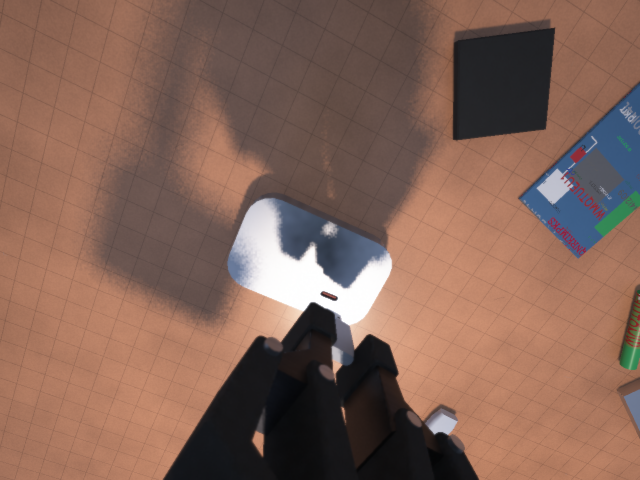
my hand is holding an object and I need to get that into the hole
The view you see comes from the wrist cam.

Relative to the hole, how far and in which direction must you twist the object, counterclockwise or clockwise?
Twist it 8° counterclockwise.

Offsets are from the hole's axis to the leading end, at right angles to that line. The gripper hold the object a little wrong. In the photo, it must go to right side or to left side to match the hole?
Left side

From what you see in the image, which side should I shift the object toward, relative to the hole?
The left

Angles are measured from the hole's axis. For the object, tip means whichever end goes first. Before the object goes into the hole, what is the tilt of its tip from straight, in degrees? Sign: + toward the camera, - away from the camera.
+2°

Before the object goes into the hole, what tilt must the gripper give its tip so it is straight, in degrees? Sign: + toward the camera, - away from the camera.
-2°

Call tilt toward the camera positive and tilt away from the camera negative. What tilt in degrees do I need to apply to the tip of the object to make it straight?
-2°
